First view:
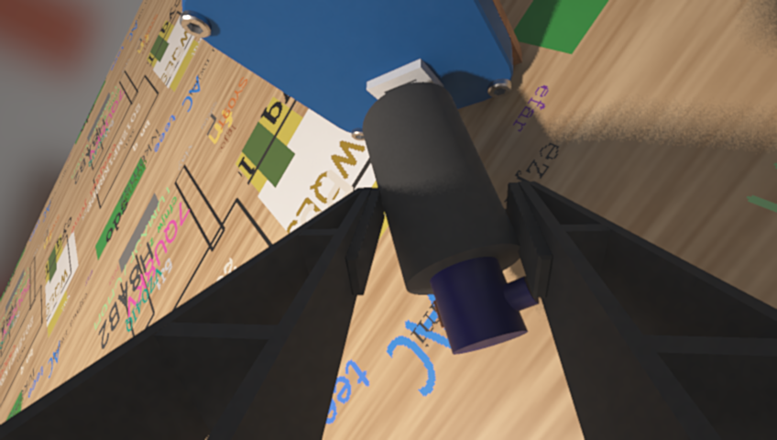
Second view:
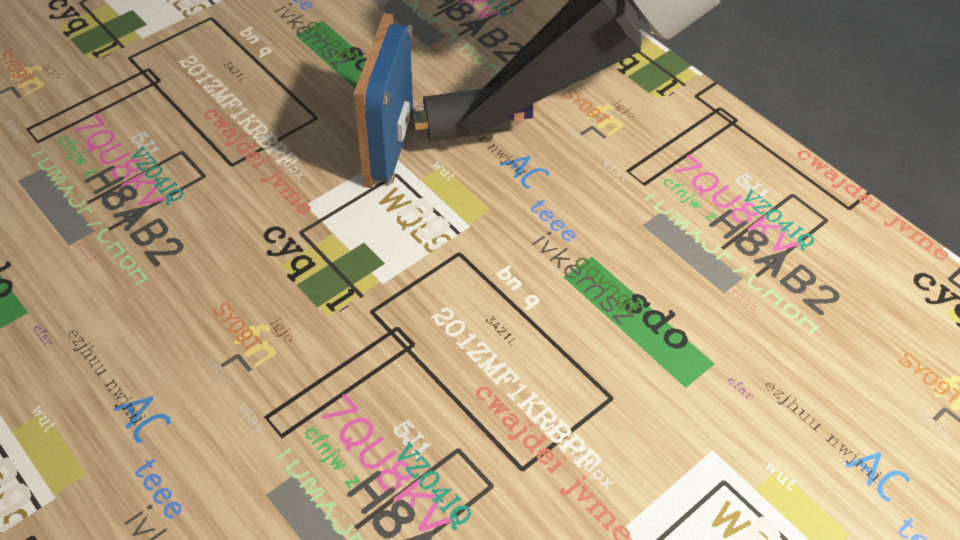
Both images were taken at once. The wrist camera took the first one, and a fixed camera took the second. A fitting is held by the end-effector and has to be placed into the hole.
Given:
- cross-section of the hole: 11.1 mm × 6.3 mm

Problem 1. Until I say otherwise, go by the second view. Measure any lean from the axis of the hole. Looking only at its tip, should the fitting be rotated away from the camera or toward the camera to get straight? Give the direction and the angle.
Away from the camera, 14°
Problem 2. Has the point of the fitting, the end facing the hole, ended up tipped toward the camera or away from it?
Toward the camera
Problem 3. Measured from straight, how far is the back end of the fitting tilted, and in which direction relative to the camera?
14°, away from the camera
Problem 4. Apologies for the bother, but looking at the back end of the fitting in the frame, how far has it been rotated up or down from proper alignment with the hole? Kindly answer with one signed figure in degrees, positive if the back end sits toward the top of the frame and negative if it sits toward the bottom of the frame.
+16°
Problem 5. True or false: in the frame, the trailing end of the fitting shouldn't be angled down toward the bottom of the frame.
False
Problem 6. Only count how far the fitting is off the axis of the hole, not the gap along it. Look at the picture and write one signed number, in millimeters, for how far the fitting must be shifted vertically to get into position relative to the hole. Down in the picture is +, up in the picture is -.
+1 mm
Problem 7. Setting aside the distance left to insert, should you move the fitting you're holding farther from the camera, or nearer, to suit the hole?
Farther
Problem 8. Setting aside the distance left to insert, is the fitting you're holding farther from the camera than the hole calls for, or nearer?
Nearer
